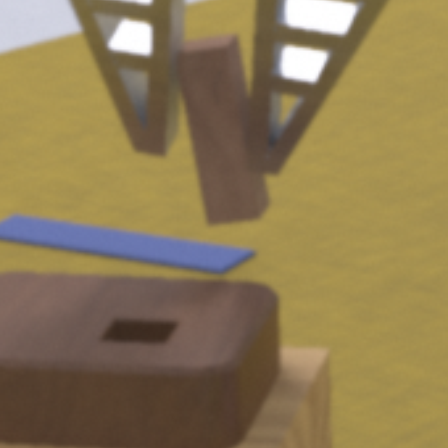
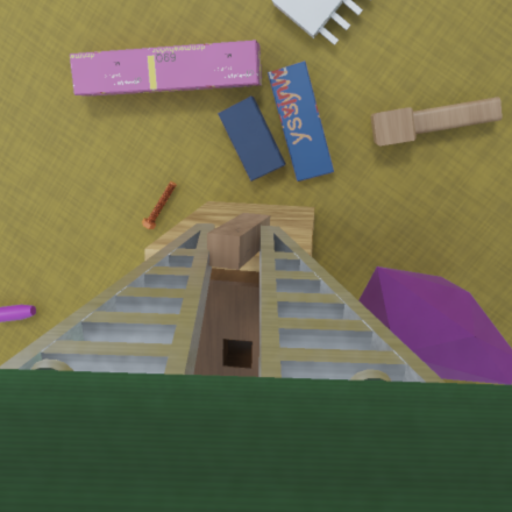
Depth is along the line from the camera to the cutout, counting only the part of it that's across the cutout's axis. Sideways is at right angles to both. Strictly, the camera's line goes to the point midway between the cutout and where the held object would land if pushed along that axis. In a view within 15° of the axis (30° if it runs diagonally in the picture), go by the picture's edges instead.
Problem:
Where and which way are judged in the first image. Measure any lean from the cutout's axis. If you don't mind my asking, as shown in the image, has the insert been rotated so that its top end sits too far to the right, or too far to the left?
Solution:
Its top end sits 8.9° too far to the left.

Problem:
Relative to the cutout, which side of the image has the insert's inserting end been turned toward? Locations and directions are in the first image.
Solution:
Right

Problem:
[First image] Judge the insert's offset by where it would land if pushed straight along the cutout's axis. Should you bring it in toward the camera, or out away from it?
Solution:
In toward the camera

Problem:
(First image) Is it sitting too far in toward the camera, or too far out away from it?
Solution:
Too far out away from it

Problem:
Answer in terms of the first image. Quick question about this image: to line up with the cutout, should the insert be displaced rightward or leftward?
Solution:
It should be displaced leftward.

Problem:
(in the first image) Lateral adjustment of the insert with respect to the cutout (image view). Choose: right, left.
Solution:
Left

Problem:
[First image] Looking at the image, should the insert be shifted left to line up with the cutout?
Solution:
Yes

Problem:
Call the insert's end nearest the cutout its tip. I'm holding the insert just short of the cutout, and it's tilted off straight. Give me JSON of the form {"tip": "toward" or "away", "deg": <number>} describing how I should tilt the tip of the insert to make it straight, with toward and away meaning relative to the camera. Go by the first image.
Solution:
{"tip": "away", "deg": 2.7}
